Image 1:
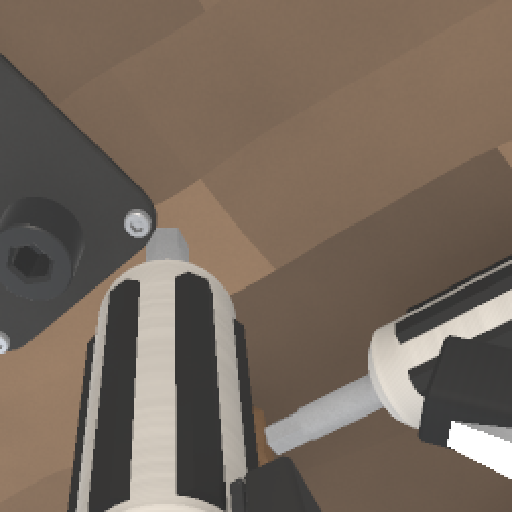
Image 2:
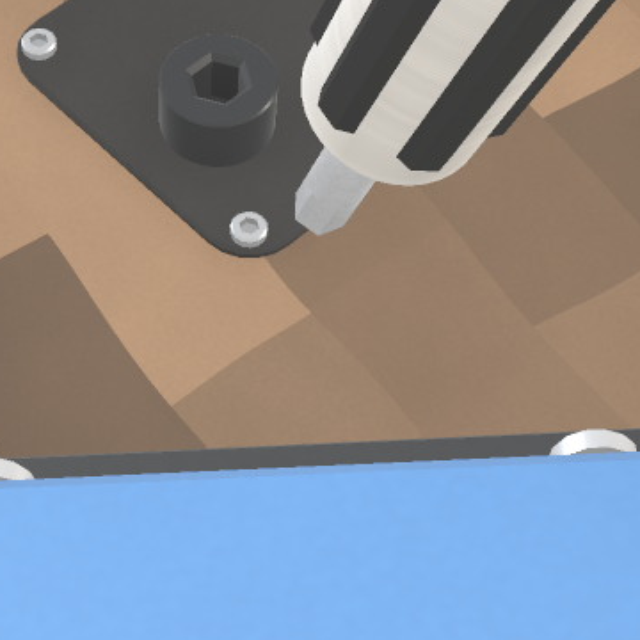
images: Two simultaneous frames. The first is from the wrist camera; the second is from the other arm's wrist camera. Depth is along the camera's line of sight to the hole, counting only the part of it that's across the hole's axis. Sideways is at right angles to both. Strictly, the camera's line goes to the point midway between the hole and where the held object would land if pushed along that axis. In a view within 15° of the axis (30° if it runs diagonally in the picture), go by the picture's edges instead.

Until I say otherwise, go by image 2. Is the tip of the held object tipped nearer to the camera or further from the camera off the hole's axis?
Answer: Further

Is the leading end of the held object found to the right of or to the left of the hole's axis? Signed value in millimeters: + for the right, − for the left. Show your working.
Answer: Tip at [318, 211], hole at [218, 78]
Gap along the axis ≈ 10.7 mm
Pushed straight in, it lands at [313, 251]
Its miss has a component of 106.7 px to the right
Scale that way ≈ 6.38 px/mm
Offset = 106.7 / 6.38 = 16.7 mm
=> +16.7

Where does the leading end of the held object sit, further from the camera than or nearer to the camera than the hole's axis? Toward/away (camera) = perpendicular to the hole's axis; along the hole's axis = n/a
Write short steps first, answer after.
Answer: Image 2: tip at [318, 211], hole at [218, 78]
Image 1: tip at [167, 244], hole at [30, 264]
Let g be the gap along the axis, d the offset away from image 2's camera, and s the offset to the right in image 2
s ≈ 16.7 mm
In image 2 it looks -18.8 mm out along the axis: 0.63 g + 0.77 d - 0.04 s = -18.8
In image 1 it looks 23.1 mm across the axis (right is positive): -0.92 d - 0.39 s = 23.1
Solving: g = 10.6 mm, d = -32.2 mm
=> Nearer

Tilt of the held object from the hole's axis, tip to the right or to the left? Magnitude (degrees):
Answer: Left, 12°

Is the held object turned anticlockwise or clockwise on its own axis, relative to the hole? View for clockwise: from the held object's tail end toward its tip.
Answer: Clockwise

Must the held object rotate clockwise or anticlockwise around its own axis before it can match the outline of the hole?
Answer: Anticlockwise
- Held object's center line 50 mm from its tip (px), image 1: [166, 363]
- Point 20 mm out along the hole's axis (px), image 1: [6, 320]
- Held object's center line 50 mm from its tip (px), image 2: [430, 43]
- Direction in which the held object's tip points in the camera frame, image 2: [-0.22, 0.39, 0.90]
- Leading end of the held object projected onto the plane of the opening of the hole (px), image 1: [176, 214]

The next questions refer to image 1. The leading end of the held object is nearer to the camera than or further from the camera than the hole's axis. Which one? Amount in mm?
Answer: Nearer, 26.2 mm

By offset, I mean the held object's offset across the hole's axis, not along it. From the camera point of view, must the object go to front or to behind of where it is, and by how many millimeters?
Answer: To behind, 26.2 mm
